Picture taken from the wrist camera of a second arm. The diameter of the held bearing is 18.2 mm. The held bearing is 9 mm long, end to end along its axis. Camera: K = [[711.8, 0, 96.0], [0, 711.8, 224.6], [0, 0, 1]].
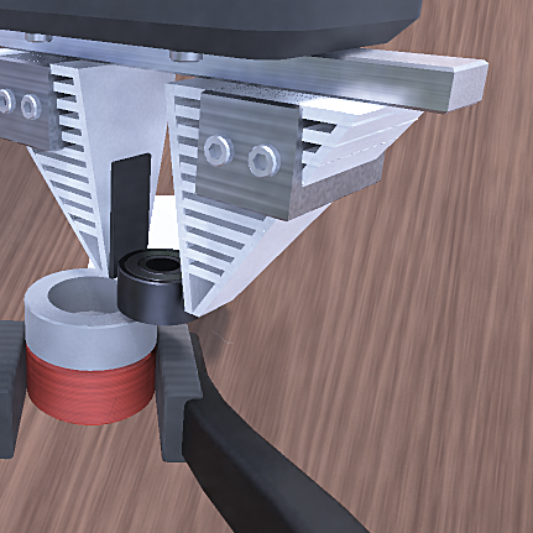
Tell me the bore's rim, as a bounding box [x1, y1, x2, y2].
[47, 276, 134, 315]
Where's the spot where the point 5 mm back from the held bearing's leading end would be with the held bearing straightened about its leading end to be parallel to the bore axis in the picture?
[162, 282]
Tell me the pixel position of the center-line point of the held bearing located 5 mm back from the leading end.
[162, 282]
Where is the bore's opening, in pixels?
[91, 294]
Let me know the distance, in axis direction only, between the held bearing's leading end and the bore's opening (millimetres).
2 mm
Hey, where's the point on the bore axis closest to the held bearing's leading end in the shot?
[91, 287]
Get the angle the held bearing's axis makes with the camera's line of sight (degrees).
63.2°
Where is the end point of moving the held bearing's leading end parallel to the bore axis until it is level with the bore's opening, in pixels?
[160, 311]
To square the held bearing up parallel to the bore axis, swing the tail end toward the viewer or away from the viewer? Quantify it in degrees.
0.0°
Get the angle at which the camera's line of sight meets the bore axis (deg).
63.8°
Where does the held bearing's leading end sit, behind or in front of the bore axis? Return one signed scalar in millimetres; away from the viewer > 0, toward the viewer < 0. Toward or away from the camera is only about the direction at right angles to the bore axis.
-7
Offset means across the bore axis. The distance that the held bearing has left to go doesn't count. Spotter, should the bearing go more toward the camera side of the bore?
No
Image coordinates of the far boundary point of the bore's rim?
[93, 276]
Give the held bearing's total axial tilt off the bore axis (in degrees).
0.0°
